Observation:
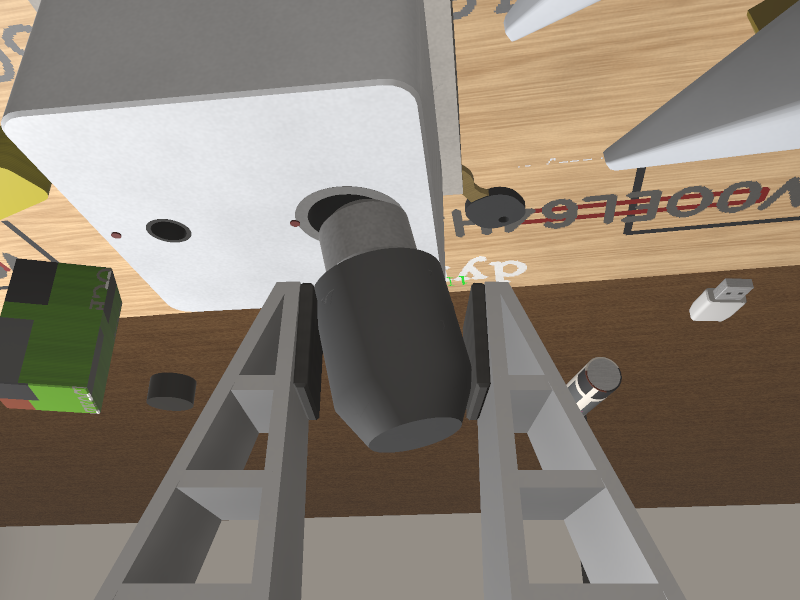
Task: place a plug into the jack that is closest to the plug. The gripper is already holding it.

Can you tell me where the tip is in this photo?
[361, 218]

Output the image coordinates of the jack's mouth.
[350, 218]

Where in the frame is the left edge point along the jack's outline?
[307, 217]

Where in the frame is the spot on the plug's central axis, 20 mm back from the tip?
[385, 315]

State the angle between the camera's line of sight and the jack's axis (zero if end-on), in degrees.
57°

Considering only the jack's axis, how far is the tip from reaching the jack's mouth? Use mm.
8 mm

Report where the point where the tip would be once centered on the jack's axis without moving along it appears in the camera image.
[349, 251]

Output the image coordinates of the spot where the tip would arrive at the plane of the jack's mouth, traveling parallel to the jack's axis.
[362, 183]

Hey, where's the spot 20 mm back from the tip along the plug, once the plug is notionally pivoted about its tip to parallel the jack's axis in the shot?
[358, 320]

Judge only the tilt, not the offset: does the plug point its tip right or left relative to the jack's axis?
Left

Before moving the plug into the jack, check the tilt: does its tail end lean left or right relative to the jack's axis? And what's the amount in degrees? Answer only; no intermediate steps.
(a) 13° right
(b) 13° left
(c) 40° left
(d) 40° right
a

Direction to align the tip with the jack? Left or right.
Left

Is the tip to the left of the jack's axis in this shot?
No

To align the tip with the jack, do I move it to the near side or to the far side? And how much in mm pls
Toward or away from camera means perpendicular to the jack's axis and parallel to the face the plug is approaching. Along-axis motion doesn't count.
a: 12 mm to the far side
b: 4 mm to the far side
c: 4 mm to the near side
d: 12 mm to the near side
a

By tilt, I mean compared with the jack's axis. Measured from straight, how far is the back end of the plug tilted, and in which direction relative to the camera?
2°, toward the camera

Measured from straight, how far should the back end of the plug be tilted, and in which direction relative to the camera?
2°, away from the camera

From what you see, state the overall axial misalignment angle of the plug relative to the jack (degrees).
13°
